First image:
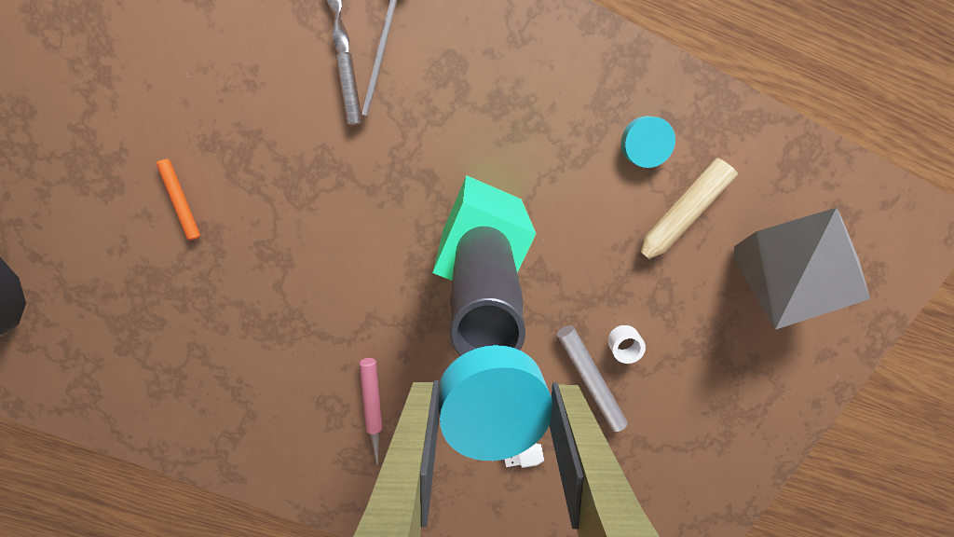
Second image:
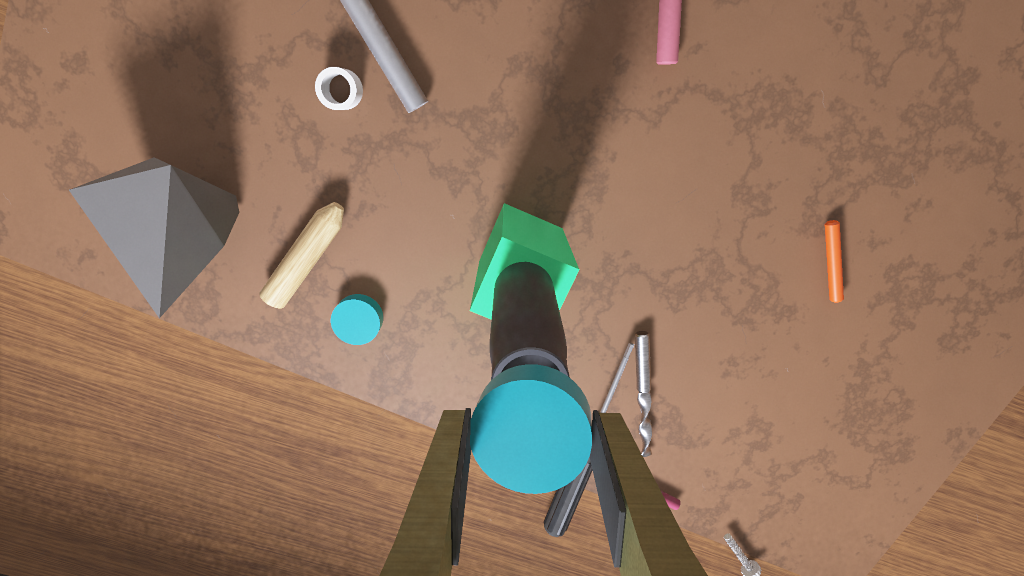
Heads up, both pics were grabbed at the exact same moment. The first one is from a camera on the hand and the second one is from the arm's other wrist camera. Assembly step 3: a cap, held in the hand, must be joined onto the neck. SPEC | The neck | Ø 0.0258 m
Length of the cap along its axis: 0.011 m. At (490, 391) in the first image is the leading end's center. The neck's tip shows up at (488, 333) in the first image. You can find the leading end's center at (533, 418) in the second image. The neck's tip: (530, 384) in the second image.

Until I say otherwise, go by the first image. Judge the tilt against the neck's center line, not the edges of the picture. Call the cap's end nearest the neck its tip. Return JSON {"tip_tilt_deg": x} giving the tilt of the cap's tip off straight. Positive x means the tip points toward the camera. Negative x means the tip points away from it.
{"tip_tilt_deg": 6}
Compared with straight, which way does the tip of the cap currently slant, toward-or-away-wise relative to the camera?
Toward the camera
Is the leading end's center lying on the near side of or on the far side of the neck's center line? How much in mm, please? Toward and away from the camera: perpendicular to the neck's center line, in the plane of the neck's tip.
Far side, 5 mm
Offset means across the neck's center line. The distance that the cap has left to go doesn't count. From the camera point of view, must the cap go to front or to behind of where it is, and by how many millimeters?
To front, 5 mm
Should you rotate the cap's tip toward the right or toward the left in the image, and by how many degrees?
Toward the right, 7°
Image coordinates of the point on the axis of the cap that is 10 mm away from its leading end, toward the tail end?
(496, 413)
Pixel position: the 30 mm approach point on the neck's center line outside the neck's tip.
(490, 379)
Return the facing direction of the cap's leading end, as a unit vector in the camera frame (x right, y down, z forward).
[-0.14, -0.39, 0.91]
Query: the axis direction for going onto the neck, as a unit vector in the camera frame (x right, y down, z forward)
[-0.01, -0.30, 0.95]
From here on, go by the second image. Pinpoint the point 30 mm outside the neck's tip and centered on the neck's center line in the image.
(534, 436)
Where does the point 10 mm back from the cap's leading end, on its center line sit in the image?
(530, 435)
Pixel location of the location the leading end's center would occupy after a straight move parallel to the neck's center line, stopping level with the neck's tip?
(530, 371)
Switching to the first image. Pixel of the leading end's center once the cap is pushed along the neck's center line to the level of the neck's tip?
(488, 346)
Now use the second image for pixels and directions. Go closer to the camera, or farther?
Farther.
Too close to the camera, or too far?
Too close.
